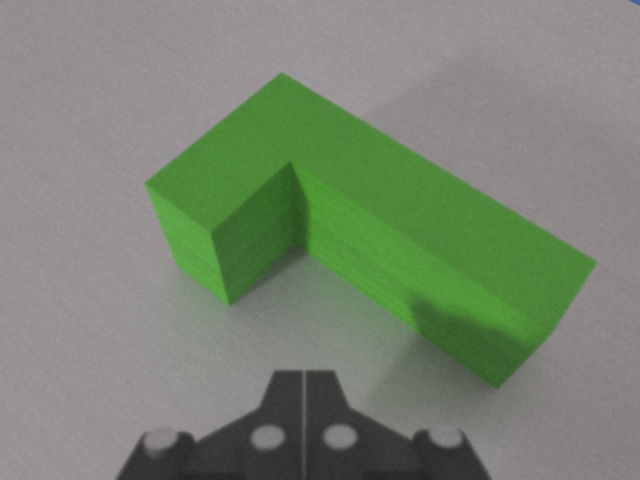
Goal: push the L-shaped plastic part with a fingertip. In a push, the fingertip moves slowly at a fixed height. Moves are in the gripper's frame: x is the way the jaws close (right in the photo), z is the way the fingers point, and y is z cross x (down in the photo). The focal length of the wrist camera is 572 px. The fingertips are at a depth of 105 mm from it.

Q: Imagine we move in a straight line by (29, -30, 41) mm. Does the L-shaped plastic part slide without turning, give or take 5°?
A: No

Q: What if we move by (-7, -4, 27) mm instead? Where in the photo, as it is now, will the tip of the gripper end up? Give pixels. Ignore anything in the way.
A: (271, 320)
